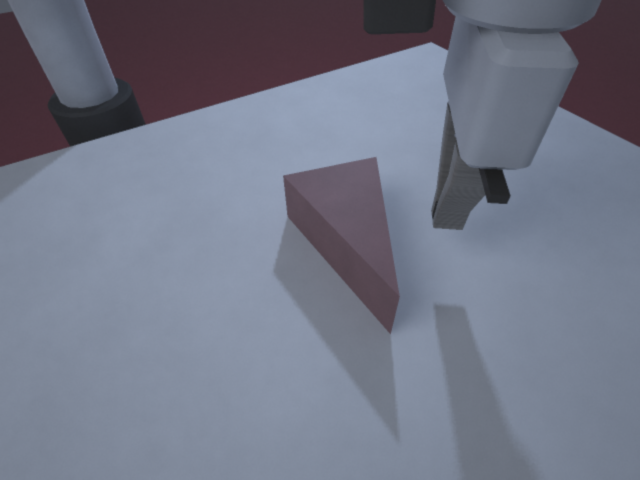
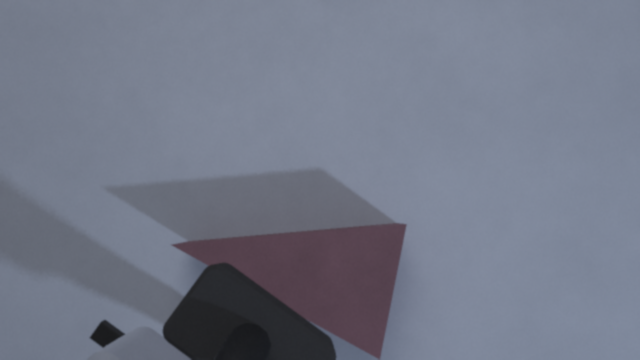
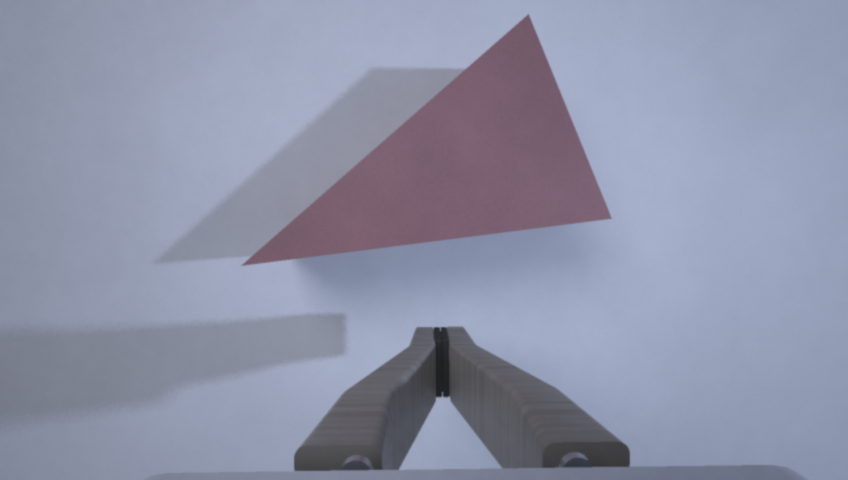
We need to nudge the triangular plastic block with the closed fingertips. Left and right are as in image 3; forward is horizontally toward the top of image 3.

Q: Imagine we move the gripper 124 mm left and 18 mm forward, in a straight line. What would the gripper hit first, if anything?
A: Nothing

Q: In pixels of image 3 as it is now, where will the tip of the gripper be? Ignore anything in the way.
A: [111, 305]
